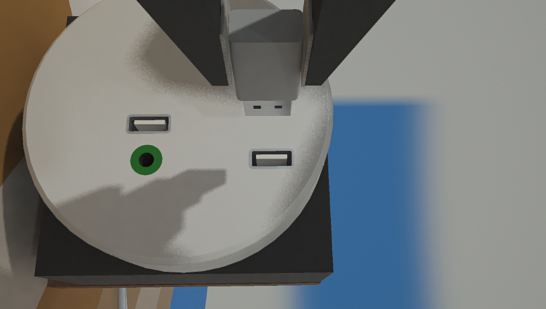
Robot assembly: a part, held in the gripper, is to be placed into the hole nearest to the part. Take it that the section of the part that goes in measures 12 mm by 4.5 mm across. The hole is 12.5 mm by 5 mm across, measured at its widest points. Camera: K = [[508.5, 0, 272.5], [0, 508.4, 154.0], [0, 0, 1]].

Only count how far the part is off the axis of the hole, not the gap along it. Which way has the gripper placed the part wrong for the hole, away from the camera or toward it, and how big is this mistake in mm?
Away from the camera, 4.9 mm.

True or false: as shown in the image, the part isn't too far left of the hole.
False

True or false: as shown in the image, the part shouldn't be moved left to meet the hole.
True

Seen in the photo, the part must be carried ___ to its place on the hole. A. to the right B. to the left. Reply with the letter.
A

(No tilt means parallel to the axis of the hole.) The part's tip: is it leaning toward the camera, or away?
toward

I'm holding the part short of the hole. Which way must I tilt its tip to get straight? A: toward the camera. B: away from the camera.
B
